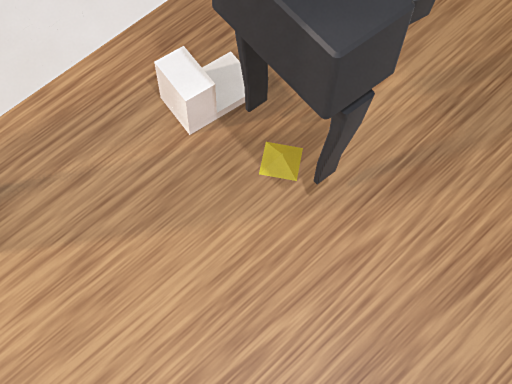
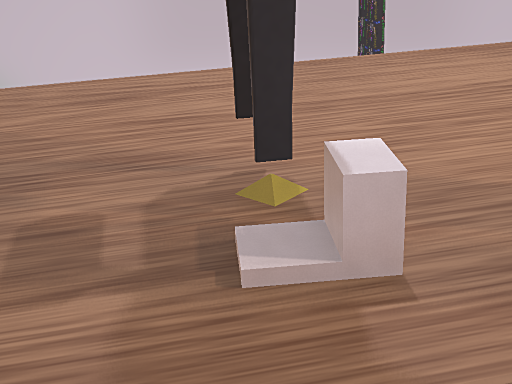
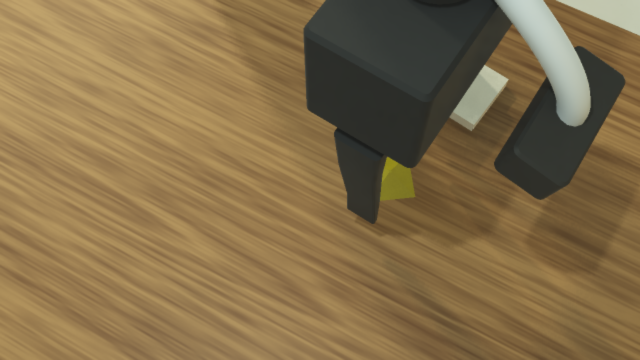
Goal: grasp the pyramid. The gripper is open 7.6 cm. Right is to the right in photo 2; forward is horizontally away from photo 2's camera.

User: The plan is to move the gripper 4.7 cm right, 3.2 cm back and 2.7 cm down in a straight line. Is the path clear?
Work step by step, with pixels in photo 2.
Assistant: Path of the gripper's tip: [261, 135] to [350, 198]
Height above the table: 3.4 cm to 0.7 cm
After 3.4 cm, a finger hits the stepped block at [324, 141].
Answer: No.
